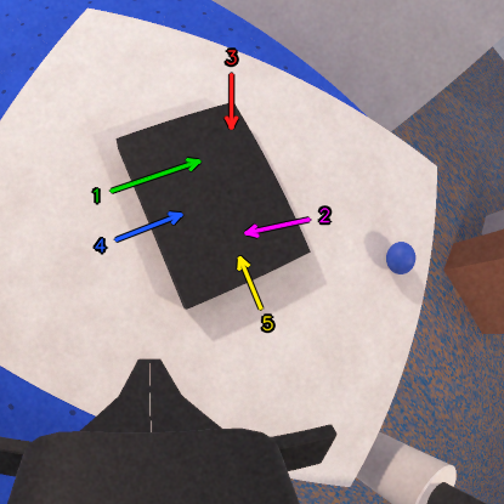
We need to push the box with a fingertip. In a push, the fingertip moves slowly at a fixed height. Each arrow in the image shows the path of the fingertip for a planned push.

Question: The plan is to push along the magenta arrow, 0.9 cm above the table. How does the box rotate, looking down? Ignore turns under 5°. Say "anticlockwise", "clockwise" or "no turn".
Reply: clockwise

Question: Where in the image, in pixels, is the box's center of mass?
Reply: (212, 196)

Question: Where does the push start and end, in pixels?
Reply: From (308, 219) to (246, 232)
